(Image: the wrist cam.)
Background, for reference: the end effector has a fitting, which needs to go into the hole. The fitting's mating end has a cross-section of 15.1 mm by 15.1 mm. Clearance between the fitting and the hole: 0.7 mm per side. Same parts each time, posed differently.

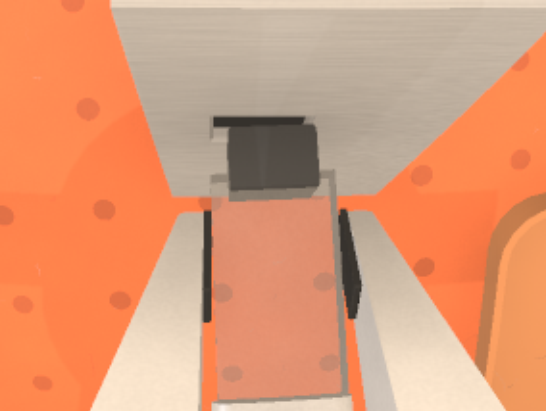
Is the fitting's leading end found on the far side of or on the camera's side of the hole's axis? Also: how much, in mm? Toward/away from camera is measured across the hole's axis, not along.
3 mm to the far side

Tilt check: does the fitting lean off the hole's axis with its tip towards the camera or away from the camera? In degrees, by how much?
0°

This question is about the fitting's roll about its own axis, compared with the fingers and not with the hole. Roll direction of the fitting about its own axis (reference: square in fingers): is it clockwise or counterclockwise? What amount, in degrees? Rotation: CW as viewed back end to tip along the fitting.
0°

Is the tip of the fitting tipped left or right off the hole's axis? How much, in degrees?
2° left

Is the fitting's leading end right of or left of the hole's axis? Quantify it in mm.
2 mm right

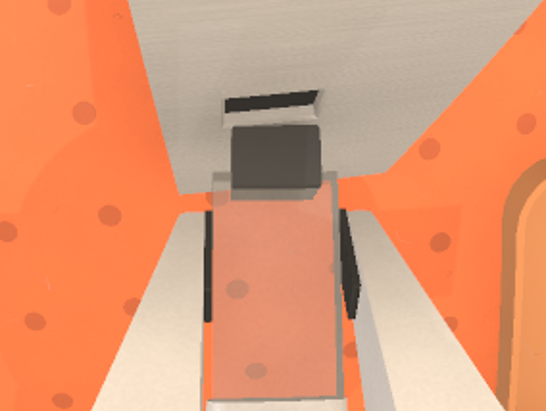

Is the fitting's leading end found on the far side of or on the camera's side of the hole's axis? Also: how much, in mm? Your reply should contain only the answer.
9 mm to the far side

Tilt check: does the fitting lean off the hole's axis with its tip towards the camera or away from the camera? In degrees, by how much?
1° away

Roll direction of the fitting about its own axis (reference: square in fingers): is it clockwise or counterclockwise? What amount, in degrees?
0°

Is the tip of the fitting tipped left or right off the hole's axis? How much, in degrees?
6° right

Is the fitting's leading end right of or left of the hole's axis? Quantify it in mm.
1 mm left

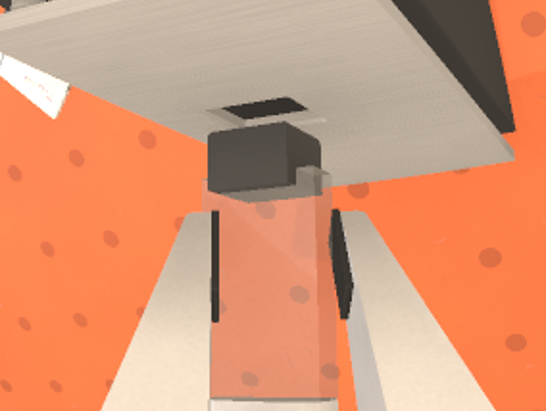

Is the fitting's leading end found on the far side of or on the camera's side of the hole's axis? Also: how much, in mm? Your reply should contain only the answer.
0 mm

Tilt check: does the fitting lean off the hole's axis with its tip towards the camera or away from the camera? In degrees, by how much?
0°

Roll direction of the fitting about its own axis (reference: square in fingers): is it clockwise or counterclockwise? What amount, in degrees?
30° counterclockwise

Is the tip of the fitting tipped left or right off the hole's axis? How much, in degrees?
0°

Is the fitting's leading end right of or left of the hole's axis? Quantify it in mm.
0 mm

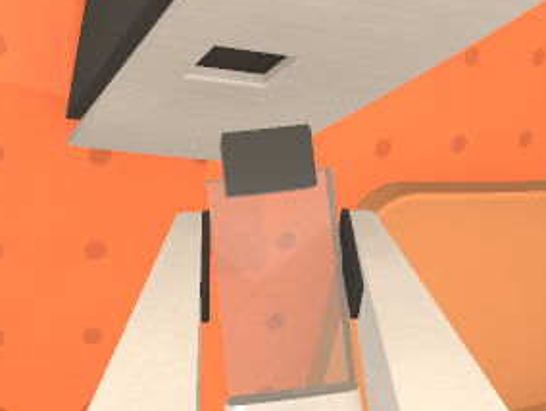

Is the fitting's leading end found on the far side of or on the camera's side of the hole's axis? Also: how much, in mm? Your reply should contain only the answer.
3 mm to the camera's side

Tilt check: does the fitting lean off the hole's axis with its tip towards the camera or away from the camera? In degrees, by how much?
9° towards

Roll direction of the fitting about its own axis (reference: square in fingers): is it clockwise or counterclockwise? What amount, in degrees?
0°

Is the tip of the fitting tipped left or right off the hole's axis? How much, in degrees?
5° left

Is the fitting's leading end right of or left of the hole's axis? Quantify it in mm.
4 mm right

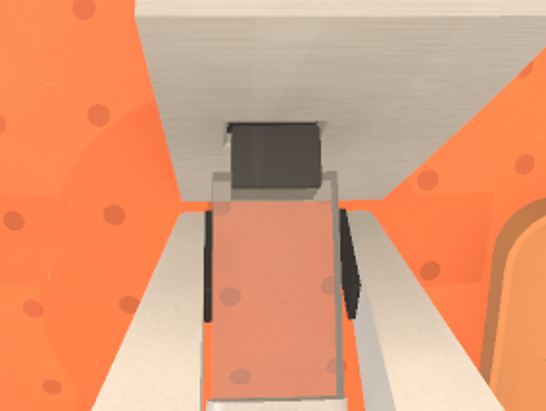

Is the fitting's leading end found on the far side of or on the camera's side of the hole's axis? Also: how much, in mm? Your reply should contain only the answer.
0 mm

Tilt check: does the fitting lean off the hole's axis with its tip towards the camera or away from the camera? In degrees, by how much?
0°

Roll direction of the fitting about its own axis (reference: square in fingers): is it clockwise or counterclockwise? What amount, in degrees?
0°

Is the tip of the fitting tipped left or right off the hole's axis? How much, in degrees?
0°

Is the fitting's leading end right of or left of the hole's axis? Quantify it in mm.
0 mm

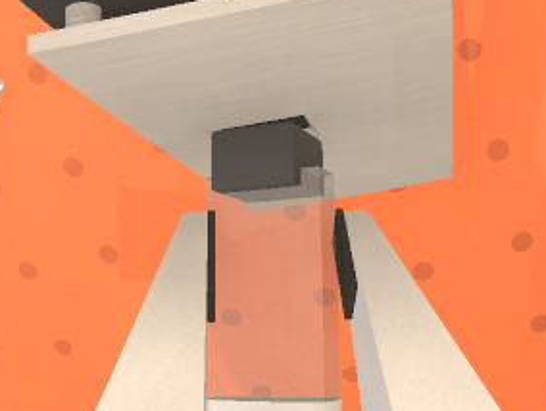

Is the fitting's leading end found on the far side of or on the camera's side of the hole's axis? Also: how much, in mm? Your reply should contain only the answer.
3 mm to the camera's side

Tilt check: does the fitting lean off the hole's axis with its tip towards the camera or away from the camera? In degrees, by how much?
1° towards

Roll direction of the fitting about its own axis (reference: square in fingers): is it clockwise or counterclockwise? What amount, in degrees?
27° counterclockwise

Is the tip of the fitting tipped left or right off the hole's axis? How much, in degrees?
5° right

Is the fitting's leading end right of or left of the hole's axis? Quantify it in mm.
0 mm

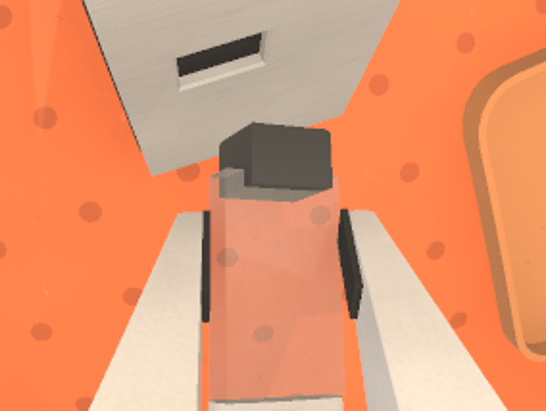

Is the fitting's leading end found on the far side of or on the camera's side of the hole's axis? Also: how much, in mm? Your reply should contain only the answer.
5 mm to the far side

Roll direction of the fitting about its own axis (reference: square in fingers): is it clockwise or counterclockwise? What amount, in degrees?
21° clockwise

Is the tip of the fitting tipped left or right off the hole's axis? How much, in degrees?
18° right

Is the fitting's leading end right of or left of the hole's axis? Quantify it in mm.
4 mm right

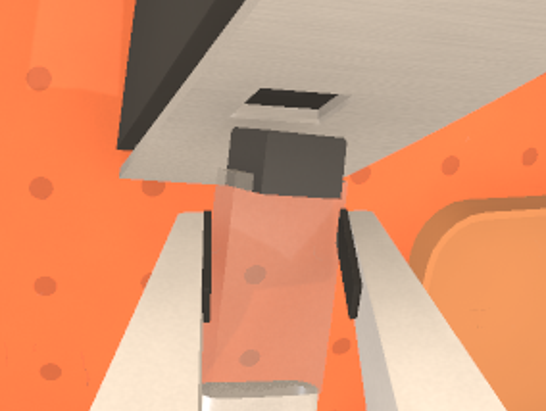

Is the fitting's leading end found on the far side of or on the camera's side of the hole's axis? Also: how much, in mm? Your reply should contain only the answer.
2 mm to the far side

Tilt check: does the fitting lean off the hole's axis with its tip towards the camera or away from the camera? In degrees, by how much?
14° towards

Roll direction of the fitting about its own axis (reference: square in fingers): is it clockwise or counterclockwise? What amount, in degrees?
22° clockwise

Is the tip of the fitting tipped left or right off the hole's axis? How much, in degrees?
8° right

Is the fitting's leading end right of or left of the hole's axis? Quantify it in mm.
1 mm left
